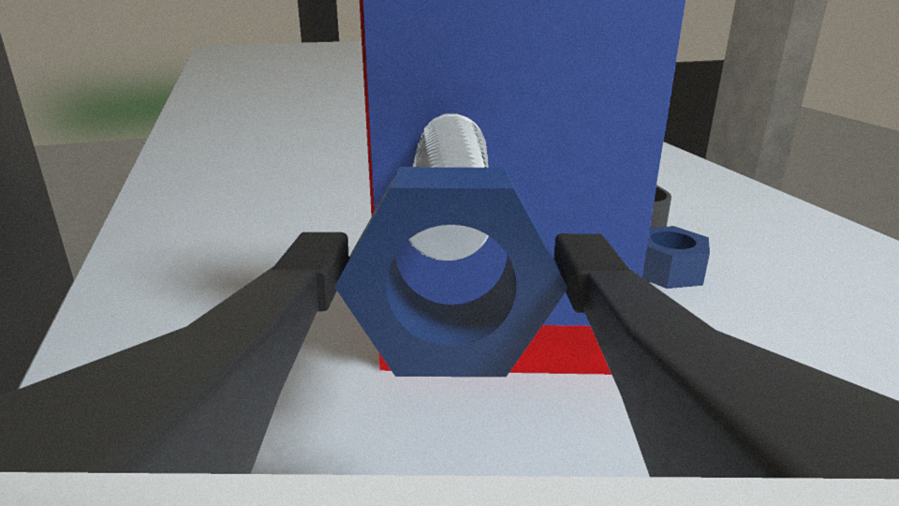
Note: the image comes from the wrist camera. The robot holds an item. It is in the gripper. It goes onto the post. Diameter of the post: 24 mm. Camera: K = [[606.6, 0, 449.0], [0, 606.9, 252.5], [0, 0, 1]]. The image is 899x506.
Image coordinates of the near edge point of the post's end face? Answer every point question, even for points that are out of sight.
(449, 179)
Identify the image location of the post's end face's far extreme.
(444, 259)
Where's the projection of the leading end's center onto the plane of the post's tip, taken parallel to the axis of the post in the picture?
(453, 218)
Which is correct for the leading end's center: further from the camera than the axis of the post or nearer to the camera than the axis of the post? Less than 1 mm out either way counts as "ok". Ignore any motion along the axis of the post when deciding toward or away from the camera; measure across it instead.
ok
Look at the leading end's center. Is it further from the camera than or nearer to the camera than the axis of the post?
nearer
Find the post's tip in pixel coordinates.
(447, 220)
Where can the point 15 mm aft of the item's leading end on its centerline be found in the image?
(451, 277)
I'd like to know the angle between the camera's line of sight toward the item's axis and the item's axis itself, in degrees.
18.8
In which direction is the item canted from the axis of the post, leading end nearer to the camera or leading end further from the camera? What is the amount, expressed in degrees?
6.8° further
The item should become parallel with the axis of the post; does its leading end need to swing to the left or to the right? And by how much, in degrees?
0.7° right
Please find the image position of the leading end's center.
(451, 253)
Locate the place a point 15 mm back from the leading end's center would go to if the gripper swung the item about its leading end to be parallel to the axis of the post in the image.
(449, 285)
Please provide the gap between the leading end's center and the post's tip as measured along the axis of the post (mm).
20.1
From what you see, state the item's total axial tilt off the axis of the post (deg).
6.8
